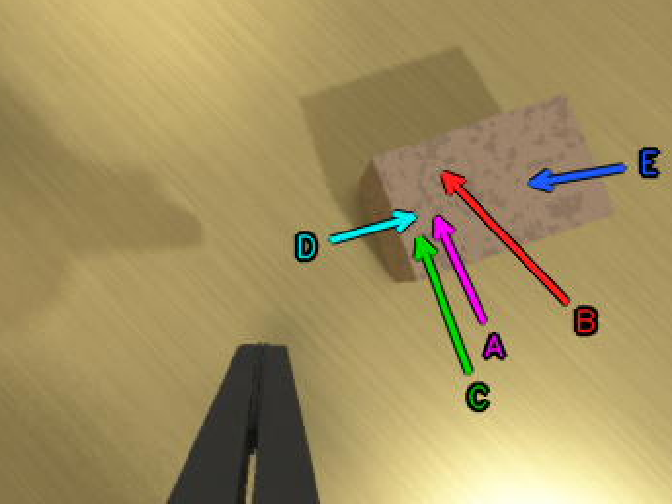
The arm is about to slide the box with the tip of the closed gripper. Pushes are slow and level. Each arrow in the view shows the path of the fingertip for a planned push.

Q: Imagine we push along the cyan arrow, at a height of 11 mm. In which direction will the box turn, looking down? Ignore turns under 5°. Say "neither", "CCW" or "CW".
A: neither

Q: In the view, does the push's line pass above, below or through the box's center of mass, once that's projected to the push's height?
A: Through it

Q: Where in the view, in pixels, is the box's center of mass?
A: [472, 196]

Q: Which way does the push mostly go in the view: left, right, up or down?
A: right

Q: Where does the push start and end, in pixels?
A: From [332, 239] to [412, 217]
